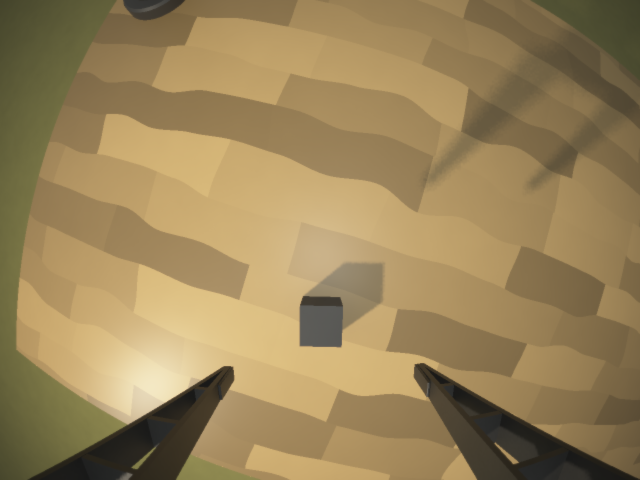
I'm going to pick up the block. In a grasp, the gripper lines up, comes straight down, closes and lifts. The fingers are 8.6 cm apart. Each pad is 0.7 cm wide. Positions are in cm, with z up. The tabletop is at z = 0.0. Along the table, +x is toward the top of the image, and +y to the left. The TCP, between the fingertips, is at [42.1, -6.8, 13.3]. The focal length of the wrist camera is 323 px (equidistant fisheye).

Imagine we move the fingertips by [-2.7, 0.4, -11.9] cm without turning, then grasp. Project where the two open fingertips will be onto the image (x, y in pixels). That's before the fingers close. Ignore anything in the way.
[267, 345] and [369, 344]

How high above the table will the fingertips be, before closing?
1.4 cm

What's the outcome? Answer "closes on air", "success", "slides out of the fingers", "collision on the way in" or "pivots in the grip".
closes on air
